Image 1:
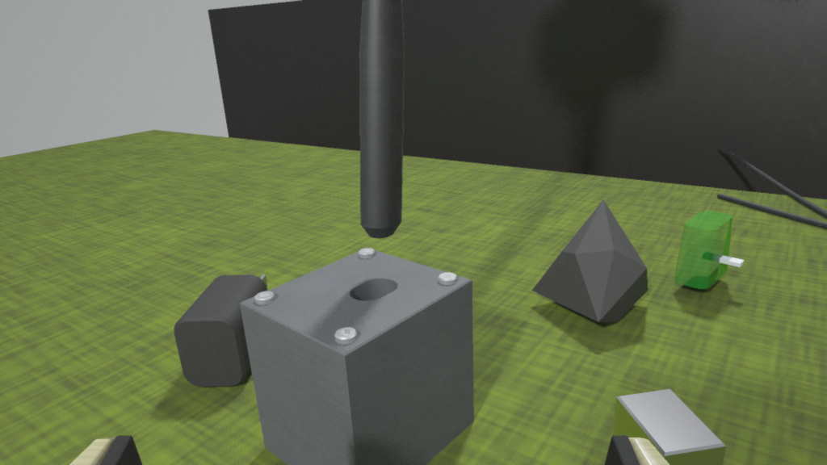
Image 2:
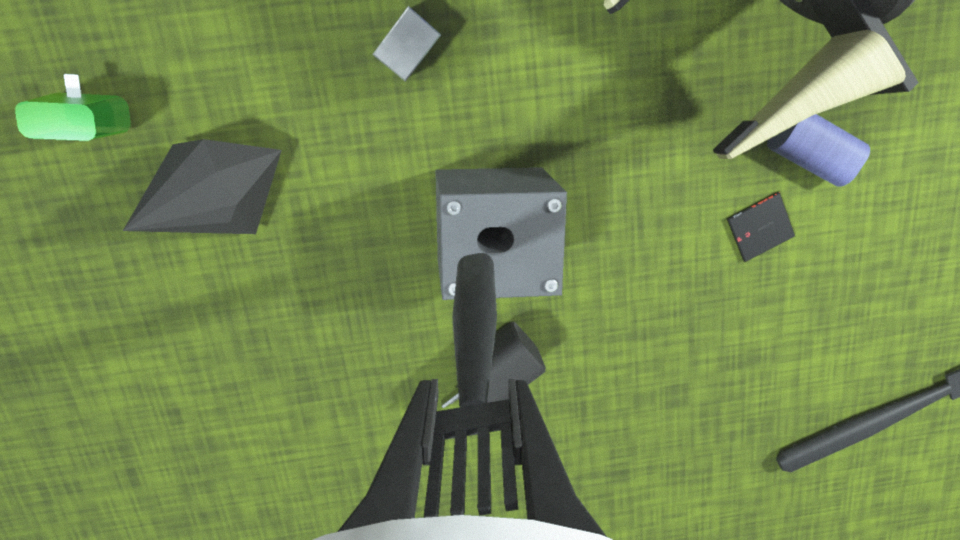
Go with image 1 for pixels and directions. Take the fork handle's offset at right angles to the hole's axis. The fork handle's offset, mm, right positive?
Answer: 3.6 mm

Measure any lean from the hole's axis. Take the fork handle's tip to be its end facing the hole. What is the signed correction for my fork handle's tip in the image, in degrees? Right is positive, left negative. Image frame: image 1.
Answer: 4°

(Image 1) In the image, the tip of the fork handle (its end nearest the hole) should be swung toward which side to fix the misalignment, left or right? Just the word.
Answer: right

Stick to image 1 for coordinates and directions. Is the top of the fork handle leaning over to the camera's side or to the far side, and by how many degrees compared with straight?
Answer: To the far side, 4 degrees.

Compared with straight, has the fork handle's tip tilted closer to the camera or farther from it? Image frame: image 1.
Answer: Closer to the camera.

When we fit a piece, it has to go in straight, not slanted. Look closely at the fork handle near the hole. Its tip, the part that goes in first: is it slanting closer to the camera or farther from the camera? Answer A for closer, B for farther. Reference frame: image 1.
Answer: A

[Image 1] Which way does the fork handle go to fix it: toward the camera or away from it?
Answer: Toward the camera, 10.7 mm.

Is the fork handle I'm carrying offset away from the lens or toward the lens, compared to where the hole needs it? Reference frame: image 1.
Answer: It's offset away from the lens.
